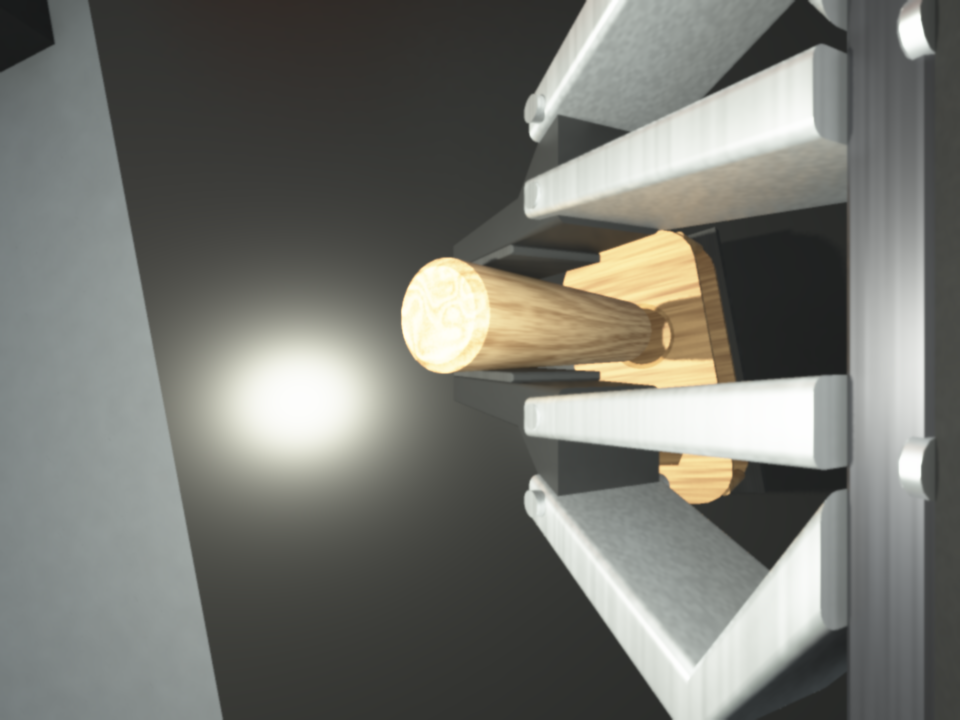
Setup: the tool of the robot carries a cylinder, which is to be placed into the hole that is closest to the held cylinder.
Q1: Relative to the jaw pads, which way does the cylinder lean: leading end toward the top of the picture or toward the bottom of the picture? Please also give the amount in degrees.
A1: 0 degrees
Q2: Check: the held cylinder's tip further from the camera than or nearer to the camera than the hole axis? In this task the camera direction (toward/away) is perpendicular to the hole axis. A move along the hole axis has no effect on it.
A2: Nearer
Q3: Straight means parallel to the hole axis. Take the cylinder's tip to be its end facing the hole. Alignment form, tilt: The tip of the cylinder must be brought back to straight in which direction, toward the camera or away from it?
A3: The tip must be brought back 3° toward the camera.
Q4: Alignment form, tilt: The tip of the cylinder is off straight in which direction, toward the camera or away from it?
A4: The tip is off straight by 3° away from the camera.
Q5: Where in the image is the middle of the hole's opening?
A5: [640, 336]
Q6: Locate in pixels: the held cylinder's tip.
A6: [621, 331]
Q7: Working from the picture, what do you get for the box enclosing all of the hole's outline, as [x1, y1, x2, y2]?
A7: [613, 308, 669, 364]
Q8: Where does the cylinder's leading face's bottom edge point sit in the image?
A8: [619, 356]
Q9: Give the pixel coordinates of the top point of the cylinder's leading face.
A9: [623, 306]
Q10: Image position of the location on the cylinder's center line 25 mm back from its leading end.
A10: [596, 329]
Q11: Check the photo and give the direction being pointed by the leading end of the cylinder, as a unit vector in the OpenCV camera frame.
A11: [0.60, -0.01, 0.80]
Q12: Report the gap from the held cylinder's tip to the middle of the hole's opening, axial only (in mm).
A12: 25
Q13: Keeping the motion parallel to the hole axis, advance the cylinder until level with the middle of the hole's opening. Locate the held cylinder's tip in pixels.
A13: [645, 333]
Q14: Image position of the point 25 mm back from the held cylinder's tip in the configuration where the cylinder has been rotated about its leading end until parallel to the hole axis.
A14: [592, 329]
